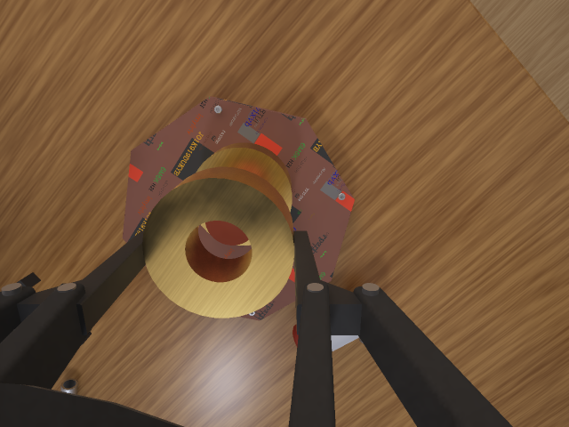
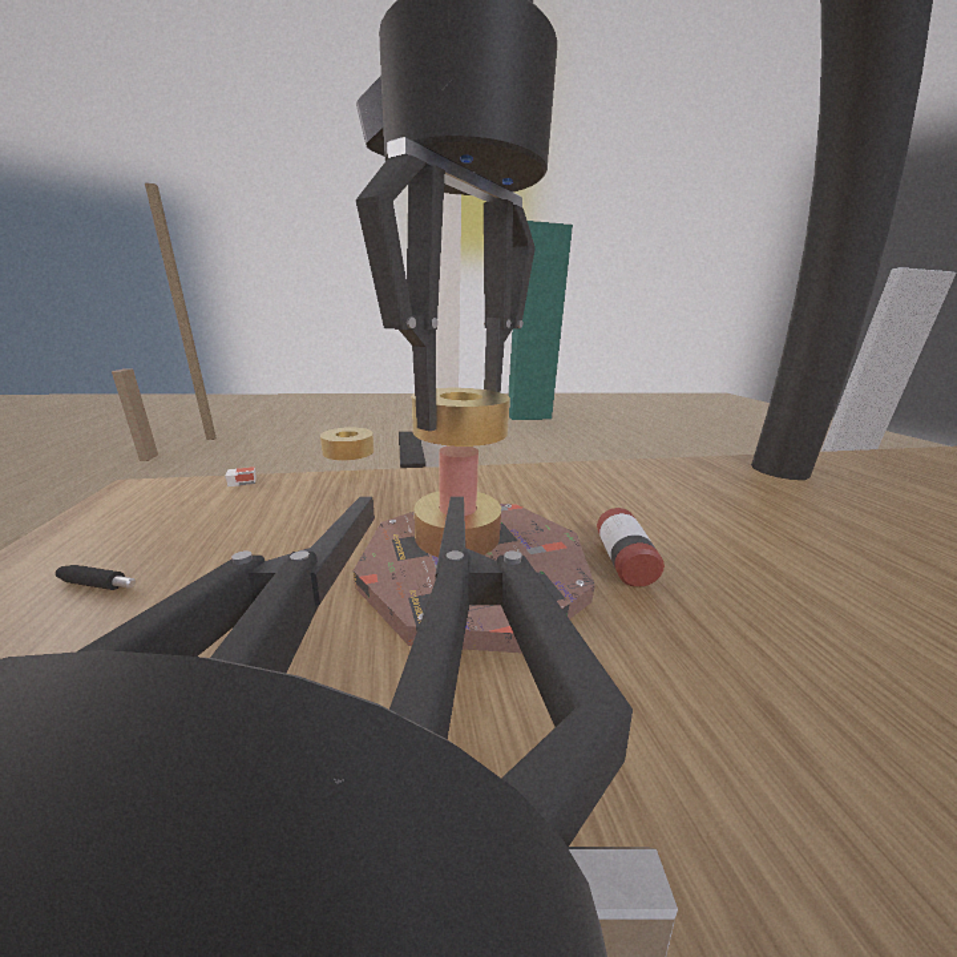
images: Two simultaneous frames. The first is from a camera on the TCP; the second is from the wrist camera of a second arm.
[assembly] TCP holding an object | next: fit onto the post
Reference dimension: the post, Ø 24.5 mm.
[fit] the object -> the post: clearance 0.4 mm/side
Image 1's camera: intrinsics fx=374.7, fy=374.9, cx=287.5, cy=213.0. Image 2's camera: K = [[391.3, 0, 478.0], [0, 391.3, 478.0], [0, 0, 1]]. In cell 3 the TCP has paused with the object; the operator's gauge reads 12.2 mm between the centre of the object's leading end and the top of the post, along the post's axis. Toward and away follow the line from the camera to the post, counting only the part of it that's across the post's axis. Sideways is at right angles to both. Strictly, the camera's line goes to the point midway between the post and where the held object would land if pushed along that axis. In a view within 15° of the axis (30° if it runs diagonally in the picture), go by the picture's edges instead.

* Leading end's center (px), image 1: [227, 232]
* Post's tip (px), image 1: [231, 220]
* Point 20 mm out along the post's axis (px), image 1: [224, 236]
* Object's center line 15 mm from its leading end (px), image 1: [221, 245]
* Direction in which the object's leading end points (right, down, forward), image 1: [0.00, -0.30, 0.95]
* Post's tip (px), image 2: [458, 450]
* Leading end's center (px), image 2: [460, 432]
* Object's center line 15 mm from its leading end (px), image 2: [460, 407]
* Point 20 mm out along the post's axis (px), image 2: [459, 419]
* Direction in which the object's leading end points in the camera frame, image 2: [-0.03, 0.92, 0.38]
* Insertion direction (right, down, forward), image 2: [-0.03, 0.92, 0.38]
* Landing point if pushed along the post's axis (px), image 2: [460, 451]
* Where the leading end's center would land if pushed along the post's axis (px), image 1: [231, 222]
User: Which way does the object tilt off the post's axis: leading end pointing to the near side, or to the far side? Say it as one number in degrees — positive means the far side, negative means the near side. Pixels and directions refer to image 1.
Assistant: 0
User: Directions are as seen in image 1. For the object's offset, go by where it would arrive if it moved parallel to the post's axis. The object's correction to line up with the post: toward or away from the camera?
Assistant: Toward
